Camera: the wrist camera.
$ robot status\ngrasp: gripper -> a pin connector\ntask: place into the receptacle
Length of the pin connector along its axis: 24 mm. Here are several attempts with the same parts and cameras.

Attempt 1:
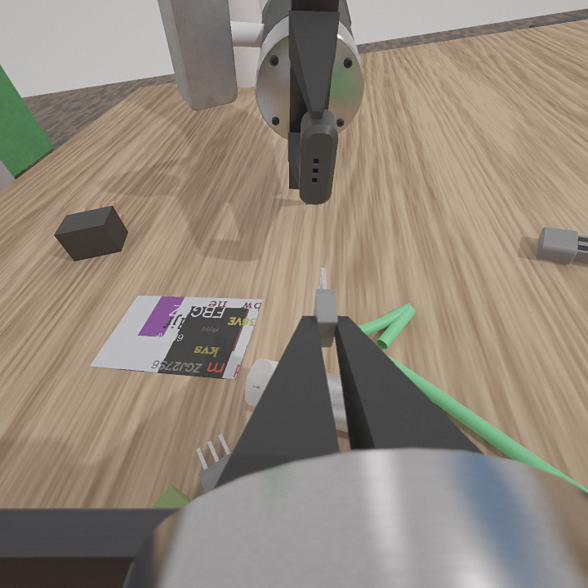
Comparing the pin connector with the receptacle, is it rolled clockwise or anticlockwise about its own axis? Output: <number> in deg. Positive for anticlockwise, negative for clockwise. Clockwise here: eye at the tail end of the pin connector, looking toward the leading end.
0
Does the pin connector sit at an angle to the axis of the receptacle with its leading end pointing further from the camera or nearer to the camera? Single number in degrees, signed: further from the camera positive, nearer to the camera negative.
0
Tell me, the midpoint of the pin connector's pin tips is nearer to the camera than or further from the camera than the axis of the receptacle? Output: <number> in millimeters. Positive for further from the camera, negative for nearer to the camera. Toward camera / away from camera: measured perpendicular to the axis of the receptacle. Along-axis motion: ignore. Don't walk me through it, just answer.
0.0
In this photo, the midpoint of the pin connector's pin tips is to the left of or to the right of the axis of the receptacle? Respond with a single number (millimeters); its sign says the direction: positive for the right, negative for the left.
0.0
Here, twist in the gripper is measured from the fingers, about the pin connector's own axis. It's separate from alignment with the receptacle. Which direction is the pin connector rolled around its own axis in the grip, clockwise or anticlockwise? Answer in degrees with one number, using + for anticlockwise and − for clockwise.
0
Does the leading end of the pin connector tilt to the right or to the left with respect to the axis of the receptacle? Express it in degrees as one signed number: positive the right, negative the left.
0
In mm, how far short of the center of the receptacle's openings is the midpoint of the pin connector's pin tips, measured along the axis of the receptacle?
64.5 mm

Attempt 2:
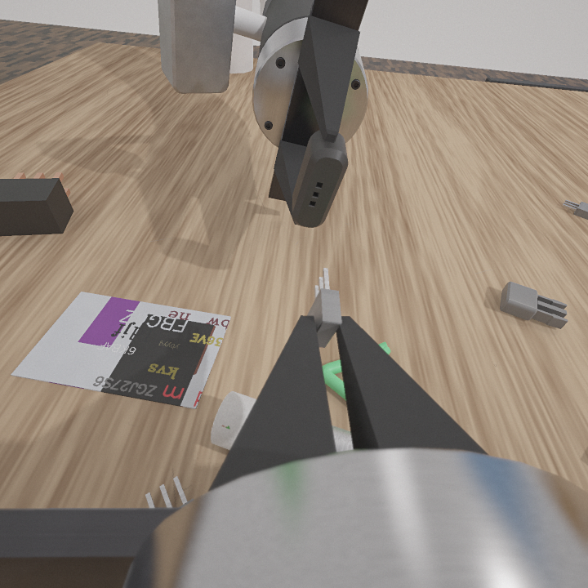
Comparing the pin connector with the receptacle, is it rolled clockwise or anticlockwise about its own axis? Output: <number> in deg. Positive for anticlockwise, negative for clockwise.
0
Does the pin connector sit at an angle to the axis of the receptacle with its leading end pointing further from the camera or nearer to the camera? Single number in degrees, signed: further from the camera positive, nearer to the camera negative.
0
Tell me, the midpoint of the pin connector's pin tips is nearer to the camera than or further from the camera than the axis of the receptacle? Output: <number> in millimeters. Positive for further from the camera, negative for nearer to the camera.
0.4
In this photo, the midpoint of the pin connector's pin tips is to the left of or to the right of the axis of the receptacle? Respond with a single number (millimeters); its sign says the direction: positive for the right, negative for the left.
0.2
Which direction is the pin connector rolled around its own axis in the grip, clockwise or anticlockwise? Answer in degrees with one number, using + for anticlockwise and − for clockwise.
-13
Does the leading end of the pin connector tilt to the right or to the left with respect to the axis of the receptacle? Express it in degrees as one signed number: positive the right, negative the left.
0
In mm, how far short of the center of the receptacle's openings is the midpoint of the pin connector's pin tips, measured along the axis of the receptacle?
46.0 mm

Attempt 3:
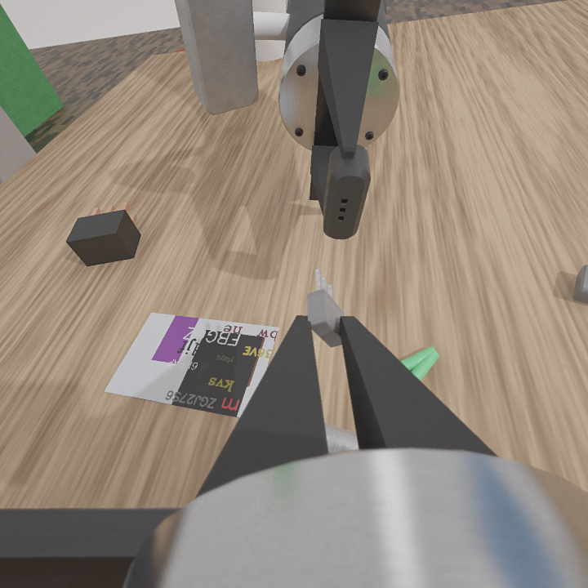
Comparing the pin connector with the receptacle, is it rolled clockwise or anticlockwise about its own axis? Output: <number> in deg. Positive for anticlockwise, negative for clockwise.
31
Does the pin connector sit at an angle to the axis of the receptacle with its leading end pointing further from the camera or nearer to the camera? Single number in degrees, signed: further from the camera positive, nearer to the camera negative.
5
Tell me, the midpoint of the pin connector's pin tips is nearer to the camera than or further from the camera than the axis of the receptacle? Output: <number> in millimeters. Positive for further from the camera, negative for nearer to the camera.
-6.6
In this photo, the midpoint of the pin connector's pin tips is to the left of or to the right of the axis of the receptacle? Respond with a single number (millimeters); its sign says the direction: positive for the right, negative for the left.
-7.4
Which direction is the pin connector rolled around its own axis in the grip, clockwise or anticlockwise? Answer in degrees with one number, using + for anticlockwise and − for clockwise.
31
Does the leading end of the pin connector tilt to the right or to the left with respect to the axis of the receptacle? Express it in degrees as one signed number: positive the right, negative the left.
-3
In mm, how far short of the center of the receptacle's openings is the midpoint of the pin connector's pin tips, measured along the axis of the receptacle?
39.4 mm
